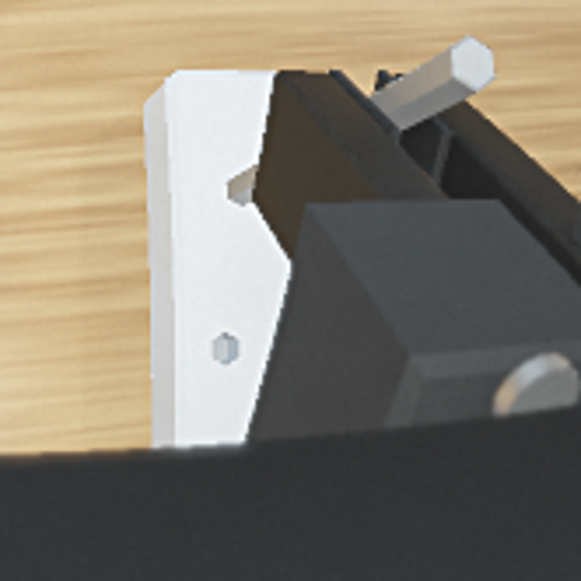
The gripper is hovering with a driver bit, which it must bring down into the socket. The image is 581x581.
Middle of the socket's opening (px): (225, 349)
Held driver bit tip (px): (240, 190)
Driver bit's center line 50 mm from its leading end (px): (388, 111)
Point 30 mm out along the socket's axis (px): (293, 348)
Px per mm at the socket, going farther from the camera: 5.4
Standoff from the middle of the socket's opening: 0.0246 m
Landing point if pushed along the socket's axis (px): (192, 212)
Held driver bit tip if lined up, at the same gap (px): (279, 348)
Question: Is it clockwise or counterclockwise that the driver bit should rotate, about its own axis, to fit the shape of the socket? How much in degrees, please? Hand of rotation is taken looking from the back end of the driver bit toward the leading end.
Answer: Hard to tell from this view: probably between 17° clockwise and 13° counterclockwise. A closer look or another angle would help.
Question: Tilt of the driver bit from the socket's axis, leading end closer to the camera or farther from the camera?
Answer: Farther
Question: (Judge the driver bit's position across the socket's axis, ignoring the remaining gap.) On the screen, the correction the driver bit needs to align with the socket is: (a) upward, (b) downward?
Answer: (b) downward
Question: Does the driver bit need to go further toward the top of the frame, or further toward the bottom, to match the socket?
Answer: Further toward the bottom
